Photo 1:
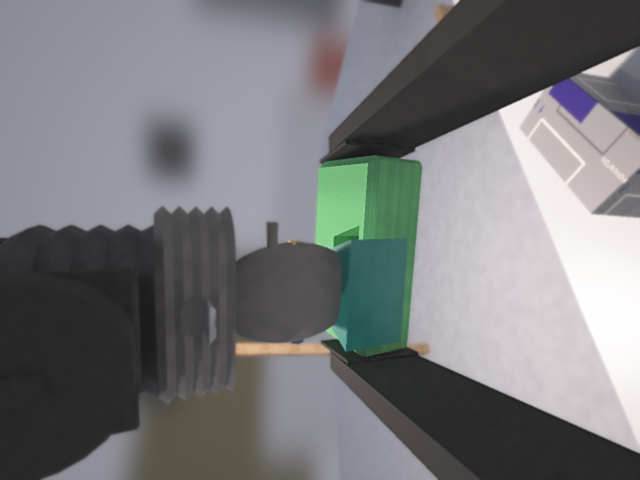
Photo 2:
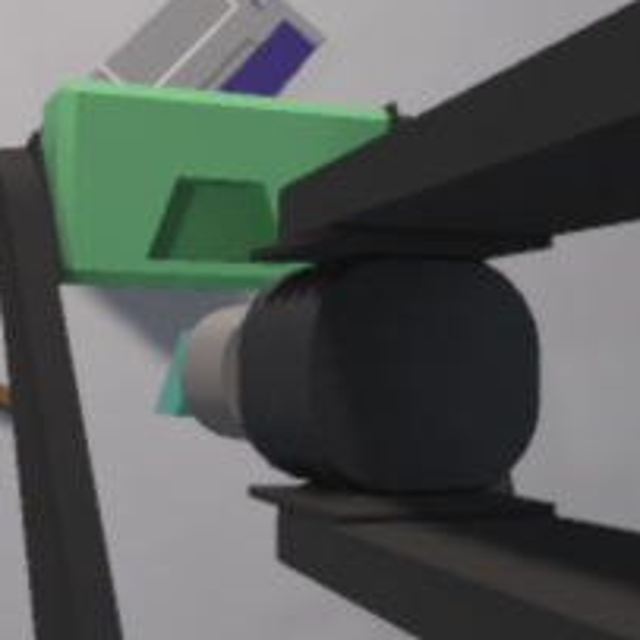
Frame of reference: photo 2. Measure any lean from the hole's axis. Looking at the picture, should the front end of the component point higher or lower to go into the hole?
higher

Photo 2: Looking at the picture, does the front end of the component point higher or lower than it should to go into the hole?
lower

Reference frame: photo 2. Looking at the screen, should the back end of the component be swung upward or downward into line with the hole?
downward

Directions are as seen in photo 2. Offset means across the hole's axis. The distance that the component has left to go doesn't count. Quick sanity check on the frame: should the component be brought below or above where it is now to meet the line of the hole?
Above
